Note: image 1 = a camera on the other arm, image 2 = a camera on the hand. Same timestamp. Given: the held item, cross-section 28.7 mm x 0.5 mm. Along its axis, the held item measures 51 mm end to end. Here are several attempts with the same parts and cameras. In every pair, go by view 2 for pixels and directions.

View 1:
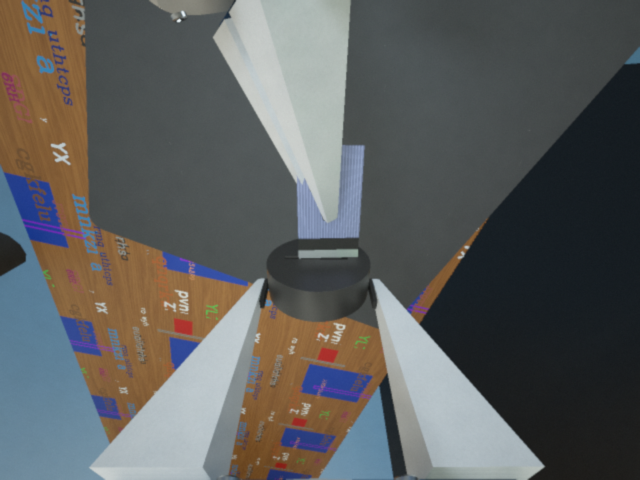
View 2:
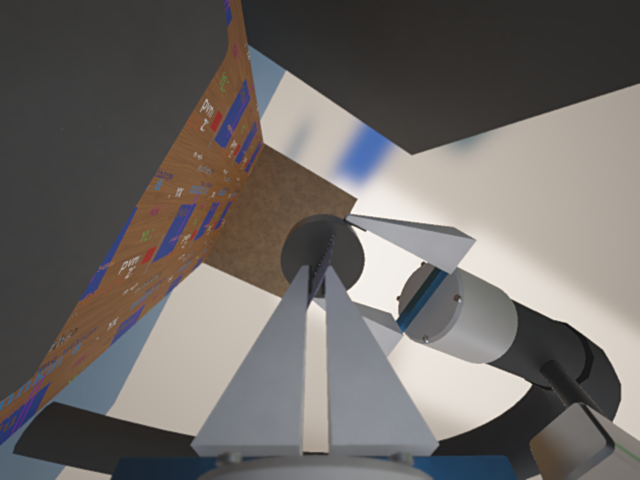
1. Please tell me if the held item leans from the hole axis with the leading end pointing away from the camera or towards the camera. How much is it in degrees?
Away, 3.6°

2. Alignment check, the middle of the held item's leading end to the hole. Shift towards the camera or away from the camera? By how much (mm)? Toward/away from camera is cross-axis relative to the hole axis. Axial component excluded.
Away, 5.1 mm

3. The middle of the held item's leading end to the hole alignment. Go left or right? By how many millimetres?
Left, 2.9 mm

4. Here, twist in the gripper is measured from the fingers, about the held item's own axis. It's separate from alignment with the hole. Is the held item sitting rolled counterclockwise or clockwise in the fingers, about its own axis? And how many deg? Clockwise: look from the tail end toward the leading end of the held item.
Clockwise, 23.4°

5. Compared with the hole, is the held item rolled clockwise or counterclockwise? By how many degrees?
Counterclockwise, 3.9°

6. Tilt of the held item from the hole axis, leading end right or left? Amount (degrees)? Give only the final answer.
Right, 6.1°

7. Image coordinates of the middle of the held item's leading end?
(324, 254)

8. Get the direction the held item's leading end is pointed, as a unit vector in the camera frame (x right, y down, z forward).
[0.10, -0.27, 0.96]

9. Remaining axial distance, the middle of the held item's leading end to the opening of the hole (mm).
0.3 mm

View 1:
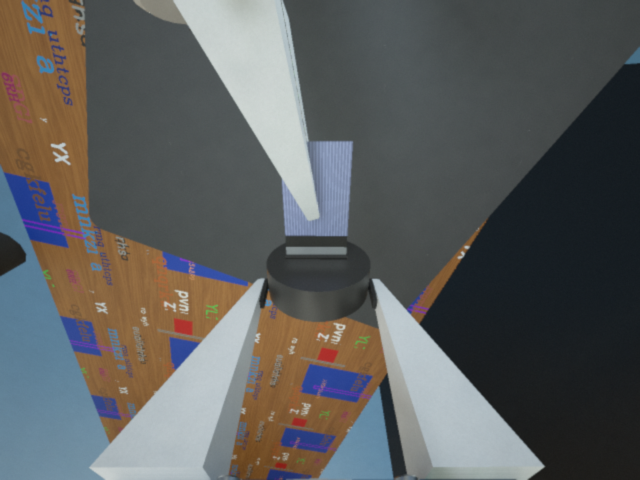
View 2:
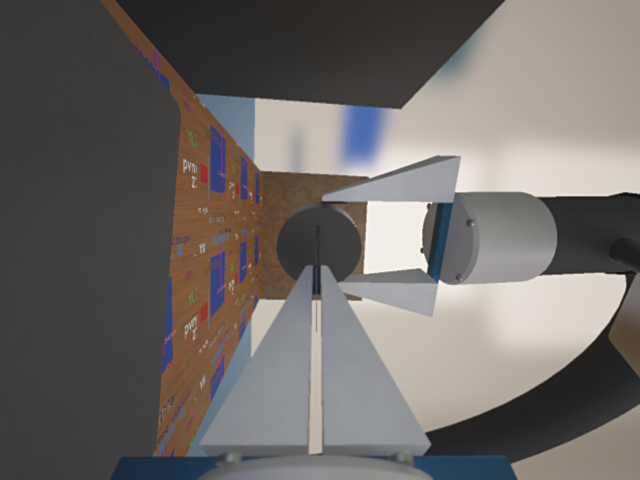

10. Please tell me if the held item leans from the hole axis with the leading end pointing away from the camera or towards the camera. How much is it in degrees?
0.0°

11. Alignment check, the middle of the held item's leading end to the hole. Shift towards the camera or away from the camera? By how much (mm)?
0.0 mm

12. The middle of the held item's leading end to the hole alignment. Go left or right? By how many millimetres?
0.0 mm

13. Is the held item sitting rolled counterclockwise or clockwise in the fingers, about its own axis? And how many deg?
0.0°

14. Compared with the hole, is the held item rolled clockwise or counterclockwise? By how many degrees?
0.0°

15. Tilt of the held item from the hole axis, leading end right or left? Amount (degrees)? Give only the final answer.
0.0°

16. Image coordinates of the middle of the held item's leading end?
(316, 252)

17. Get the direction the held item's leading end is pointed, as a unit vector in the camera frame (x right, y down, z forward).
[-0.01, -0.33, 0.95]

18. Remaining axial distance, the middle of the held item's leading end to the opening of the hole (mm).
2.1 mm

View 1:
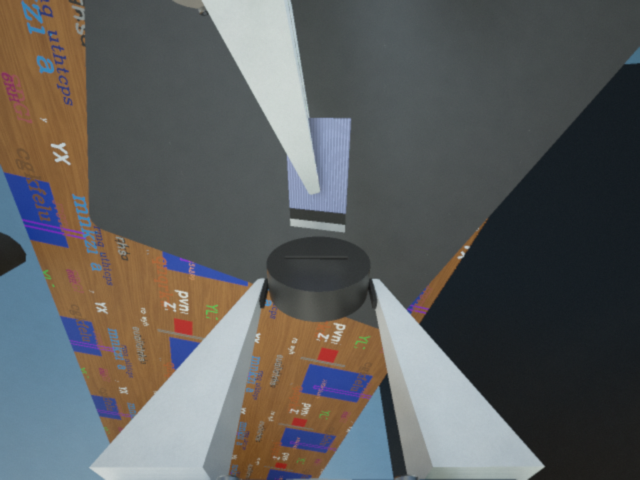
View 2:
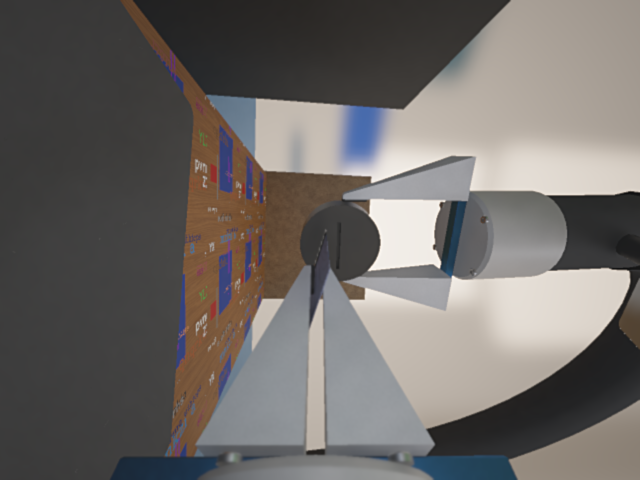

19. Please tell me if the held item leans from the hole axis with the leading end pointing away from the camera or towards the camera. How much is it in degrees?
0.0°

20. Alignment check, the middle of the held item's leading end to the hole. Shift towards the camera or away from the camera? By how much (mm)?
Away, 1.8 mm

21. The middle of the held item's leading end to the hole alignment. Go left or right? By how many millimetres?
Right, 12.0 mm

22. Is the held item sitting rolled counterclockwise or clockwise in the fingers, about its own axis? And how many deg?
Clockwise, 15.9°

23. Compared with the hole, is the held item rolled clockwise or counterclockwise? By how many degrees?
Clockwise, 15.9°

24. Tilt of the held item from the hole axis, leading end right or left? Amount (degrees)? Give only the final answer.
0.0°

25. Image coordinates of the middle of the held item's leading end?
(318, 252)

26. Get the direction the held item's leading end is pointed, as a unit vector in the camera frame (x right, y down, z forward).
[-0.01, -0.33, 0.95]

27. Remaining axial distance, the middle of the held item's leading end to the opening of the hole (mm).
10.0 mm

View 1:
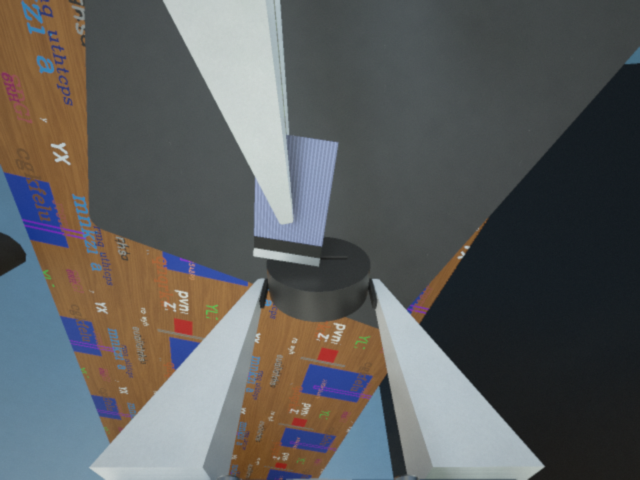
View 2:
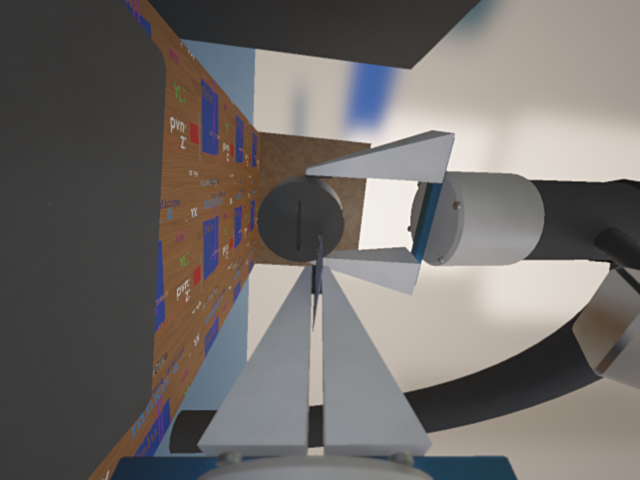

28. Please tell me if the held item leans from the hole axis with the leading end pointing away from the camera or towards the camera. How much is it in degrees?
Away, 7.4°

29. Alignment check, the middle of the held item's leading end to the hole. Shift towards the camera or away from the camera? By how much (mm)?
Towards, 12.3 mm

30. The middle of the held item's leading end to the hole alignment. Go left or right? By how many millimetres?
Left, 12.4 mm

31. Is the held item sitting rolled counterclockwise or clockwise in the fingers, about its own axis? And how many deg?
Clockwise, 7.3°

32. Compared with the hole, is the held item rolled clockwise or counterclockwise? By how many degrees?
Clockwise, 4.8°

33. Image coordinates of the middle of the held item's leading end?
(317, 252)

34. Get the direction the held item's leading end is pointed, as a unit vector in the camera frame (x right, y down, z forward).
[-0.01, -0.33, 0.95]

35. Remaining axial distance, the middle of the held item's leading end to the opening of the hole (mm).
5.5 mm
